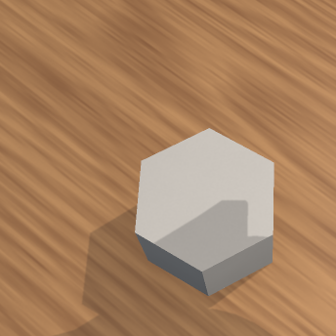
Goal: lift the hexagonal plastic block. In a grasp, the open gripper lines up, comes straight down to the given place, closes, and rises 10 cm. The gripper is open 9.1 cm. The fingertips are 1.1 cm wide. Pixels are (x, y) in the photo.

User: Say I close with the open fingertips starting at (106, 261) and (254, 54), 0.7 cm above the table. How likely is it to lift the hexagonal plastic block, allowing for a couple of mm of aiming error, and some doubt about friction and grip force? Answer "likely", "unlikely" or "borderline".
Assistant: unlikely
